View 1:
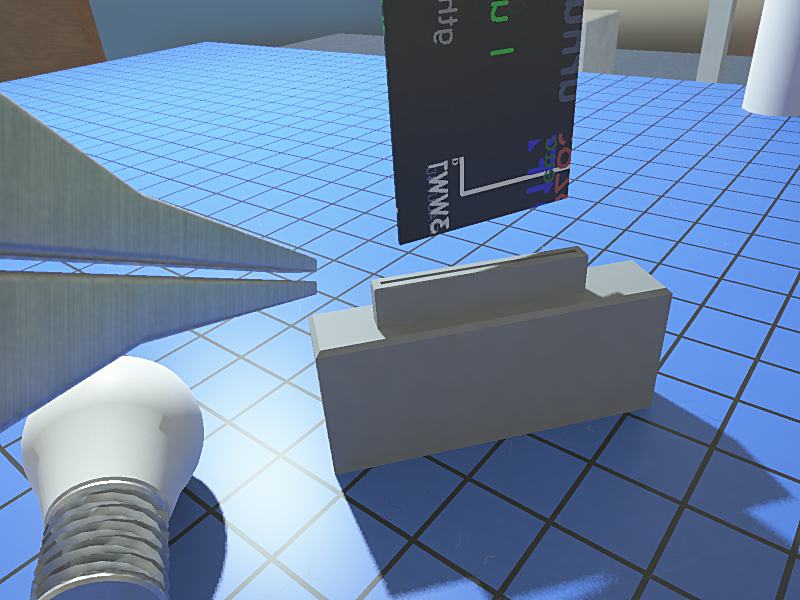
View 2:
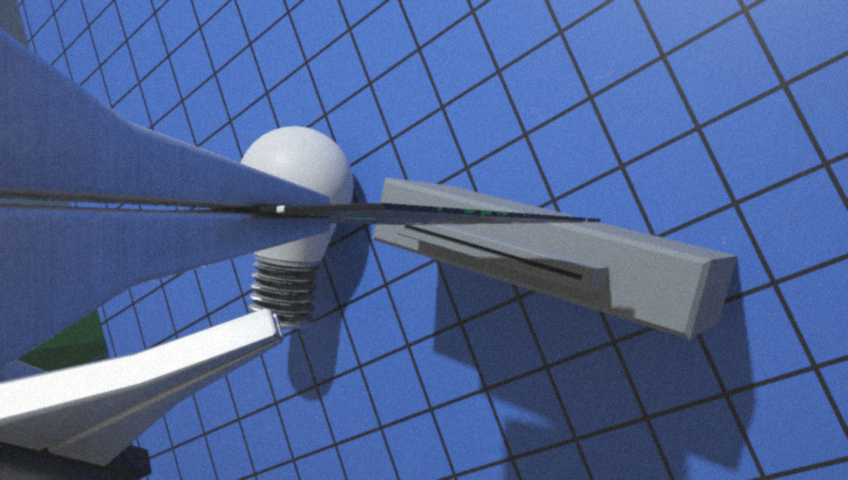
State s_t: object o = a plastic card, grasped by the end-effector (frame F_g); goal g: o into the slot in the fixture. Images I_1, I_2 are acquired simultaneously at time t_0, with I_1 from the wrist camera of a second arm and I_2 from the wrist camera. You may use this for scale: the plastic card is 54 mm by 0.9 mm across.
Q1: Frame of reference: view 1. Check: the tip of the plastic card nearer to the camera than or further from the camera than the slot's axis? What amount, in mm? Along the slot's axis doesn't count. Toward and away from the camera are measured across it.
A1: further, 9.8 mm
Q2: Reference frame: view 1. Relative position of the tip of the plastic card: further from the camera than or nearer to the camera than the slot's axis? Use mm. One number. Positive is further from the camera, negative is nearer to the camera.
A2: 9.8
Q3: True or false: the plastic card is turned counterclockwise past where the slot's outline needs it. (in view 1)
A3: True
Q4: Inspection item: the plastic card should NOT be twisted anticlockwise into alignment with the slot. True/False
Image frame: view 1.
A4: True
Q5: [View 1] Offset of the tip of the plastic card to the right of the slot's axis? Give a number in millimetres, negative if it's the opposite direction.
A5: 1.7
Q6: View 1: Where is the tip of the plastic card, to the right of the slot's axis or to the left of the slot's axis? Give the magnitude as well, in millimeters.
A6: right, 1.7 mm
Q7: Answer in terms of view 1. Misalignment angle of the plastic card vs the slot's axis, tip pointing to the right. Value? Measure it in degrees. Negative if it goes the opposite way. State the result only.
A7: 0
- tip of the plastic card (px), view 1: (487, 220)
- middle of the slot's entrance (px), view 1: (480, 266)
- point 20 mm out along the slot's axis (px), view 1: (481, 195)
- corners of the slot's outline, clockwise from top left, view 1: (383, 281), (571, 250), (573, 252), (384, 283)
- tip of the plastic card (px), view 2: (494, 222)
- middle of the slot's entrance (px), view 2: (486, 249)
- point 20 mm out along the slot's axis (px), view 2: (449, 251)
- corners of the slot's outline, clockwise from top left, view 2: (407, 224), (579, 274), (577, 279), (406, 229)
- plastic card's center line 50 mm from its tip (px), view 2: (377, 217)
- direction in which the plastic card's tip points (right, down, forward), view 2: [0.53, 0.00, 0.85]
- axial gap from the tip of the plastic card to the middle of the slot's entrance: 8.9 mm
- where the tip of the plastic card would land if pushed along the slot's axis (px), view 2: (510, 222)
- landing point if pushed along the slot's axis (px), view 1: (487, 249)
